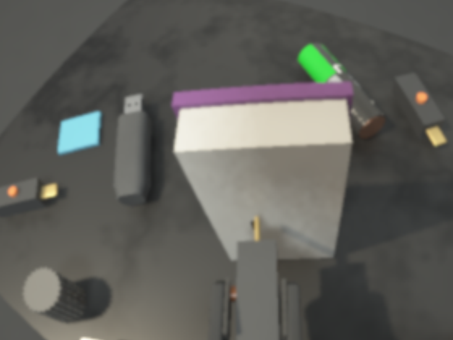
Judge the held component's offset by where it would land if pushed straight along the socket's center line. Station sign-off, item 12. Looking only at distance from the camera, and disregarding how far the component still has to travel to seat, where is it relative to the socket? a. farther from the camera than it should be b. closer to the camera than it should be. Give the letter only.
b

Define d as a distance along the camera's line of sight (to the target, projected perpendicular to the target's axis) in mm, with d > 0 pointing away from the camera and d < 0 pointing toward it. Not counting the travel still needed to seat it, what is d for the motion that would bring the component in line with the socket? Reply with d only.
7.7

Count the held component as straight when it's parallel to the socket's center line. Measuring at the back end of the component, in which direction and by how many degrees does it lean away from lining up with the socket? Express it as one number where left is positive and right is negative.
-2°
